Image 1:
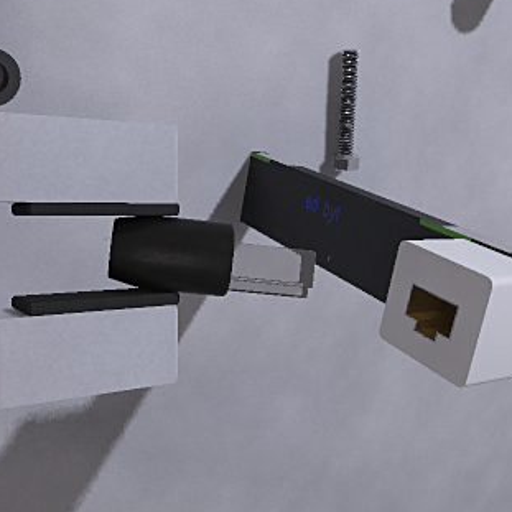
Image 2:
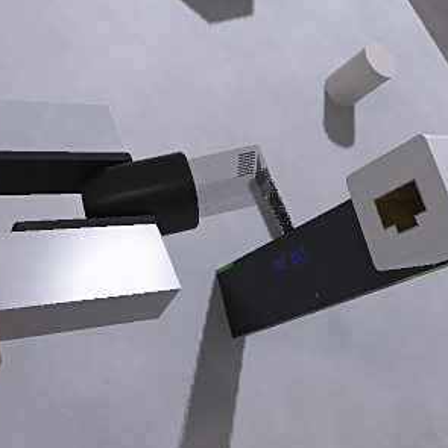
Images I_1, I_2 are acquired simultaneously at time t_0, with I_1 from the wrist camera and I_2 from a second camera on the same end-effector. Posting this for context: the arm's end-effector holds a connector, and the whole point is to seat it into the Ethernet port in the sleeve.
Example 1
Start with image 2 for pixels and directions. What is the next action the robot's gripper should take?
Swing the connector's tail end 11° toward the top of the picture and 25° to the near side, pivoting on its tip. Twist it 17° clockwise, as seen from its tail end. Move the connector 0.008 m toward the bottom of the picture and 0.007 m to the near side. Then push it straight in.
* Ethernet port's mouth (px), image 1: (430, 310)
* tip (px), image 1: (307, 267)
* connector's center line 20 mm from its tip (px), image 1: (201, 256)
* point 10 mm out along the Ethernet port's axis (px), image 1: (396, 314)
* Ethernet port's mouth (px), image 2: (399, 205)
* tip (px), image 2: (261, 174)
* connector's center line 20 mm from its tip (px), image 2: (166, 195)
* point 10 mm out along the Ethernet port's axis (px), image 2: (367, 206)
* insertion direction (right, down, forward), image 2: [0.86, 0.00, 0.50]
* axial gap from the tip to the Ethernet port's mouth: 0.032 m
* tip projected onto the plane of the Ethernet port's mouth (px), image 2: (372, 172)
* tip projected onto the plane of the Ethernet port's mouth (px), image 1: (427, 261)

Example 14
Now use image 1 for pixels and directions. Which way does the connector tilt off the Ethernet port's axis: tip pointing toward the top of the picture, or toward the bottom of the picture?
down

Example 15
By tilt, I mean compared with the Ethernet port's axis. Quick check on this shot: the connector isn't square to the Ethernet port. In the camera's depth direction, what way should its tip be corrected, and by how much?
Away from the camera, 25°

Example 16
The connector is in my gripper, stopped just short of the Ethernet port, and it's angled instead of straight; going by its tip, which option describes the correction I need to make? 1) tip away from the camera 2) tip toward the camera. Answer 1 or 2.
1
